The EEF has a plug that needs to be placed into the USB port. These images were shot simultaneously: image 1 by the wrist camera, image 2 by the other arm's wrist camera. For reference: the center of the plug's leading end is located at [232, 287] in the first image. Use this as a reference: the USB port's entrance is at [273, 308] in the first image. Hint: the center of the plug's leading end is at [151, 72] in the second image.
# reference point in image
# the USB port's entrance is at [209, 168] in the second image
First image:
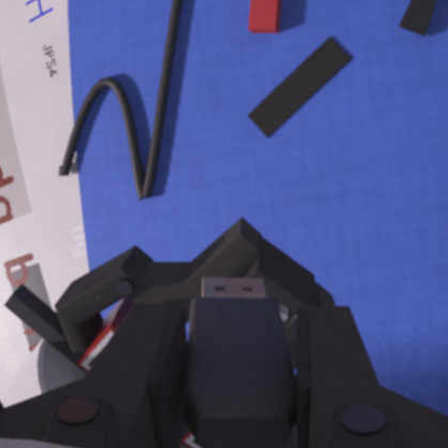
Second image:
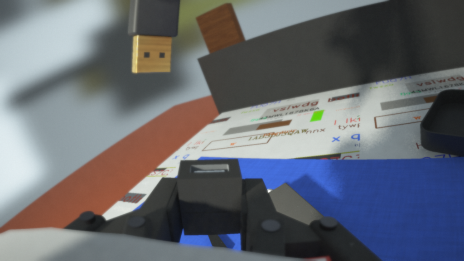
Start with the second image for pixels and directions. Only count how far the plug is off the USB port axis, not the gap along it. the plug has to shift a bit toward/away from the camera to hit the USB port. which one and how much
toward, 14 mm
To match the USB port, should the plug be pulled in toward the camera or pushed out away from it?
Pulled in
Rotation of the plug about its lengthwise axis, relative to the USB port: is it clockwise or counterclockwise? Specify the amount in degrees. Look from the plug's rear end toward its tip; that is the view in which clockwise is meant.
34.5° counterclockwise
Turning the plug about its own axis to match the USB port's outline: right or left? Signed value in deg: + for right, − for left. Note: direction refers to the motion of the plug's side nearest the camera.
-34.5
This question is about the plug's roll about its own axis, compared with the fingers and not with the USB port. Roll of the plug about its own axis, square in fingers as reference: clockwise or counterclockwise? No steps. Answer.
clockwise
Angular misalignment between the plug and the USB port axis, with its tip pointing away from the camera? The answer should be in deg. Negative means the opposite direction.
-5.2
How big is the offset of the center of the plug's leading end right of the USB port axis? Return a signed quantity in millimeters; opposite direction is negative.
-17
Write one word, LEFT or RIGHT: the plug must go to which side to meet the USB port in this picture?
RIGHT
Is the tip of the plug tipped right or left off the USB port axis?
left
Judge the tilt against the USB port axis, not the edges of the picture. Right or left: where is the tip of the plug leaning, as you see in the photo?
left
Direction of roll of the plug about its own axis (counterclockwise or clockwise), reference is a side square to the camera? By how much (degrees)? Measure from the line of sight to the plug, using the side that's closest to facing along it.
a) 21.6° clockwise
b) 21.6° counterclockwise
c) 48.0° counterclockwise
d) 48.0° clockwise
b
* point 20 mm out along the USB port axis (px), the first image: [271, 349]
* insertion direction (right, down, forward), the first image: [0.00, -0.33, 0.94]
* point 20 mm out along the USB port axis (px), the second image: [207, 107]
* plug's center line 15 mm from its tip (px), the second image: [153, 27]
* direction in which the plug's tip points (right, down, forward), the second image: [-0.06, 0.96, 0.26]
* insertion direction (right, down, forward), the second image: [-0.01, 0.93, 0.36]
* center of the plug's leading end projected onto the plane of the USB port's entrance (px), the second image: [159, 153]
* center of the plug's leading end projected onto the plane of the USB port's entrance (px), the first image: [243, 234]
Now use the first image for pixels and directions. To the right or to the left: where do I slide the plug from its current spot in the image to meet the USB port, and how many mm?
To the right, 10 mm
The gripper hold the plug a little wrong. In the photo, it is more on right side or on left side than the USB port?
Left side
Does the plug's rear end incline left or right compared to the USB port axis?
right
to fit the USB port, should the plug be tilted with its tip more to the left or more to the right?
right
